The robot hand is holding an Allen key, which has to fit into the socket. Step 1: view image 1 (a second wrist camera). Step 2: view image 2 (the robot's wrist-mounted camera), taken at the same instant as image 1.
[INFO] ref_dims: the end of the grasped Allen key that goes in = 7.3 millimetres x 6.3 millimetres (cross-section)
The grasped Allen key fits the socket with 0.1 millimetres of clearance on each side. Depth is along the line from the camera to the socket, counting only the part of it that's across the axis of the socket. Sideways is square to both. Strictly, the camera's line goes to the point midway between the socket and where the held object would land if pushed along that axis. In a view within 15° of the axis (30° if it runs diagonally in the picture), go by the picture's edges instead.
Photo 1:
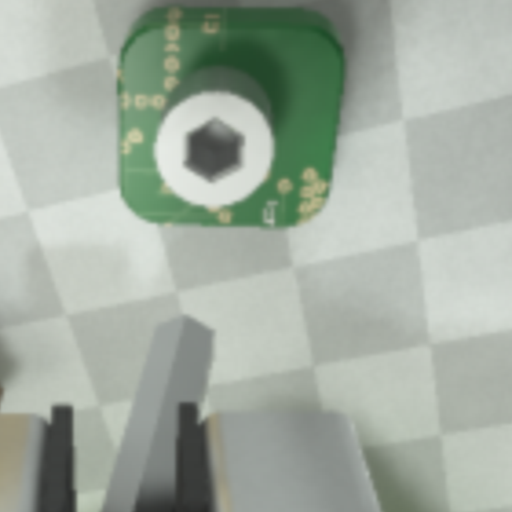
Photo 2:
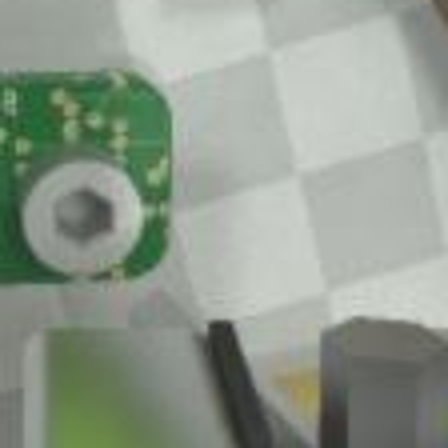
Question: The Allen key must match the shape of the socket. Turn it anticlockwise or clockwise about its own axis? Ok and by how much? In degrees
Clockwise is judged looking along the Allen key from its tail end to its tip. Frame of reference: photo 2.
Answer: 0.0 deg
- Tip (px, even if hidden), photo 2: (160, 322)
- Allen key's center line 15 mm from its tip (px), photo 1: (162, 430)
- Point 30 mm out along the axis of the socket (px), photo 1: (205, 260)
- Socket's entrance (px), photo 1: (213, 151)
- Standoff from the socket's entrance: 0.0403 m
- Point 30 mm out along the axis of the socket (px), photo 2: (123, 316)
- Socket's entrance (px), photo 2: (83, 218)
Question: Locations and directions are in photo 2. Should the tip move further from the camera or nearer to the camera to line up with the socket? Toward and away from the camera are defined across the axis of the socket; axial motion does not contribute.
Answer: Further
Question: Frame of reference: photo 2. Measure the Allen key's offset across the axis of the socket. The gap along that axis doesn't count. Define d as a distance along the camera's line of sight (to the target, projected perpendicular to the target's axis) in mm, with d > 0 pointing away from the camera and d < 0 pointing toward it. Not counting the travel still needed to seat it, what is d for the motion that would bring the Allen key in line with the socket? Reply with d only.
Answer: 3.0
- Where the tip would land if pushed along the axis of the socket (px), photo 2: (96, 189)
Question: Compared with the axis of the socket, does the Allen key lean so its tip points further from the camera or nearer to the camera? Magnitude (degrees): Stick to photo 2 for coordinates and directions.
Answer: Unclear from this view: probably between 14.0 deg nearer and 25.0 deg further. I'd look again from closer, or from another side.
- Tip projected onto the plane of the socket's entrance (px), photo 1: (200, 179)
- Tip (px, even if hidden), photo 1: (185, 339)
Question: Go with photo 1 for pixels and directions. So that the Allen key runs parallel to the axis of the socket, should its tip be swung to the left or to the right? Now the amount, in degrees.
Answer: 5.8 deg left
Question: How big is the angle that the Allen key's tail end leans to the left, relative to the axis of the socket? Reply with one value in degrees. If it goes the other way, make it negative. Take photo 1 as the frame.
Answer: 5.8
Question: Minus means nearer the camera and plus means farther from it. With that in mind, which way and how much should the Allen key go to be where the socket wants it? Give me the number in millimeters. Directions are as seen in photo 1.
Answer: -4.0 mm
